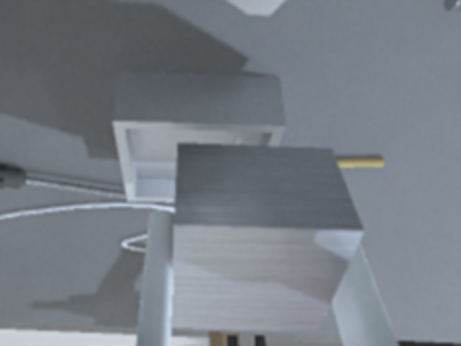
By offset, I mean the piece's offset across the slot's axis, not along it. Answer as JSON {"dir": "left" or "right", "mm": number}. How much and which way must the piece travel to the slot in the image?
{"dir": "left", "mm": 20}
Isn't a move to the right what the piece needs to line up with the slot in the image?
No
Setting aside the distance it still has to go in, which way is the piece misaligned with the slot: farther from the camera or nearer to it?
Nearer
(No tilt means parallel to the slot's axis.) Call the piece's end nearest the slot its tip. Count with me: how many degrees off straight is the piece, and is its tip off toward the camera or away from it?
21 degrees, away from the camera.
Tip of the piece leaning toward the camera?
No
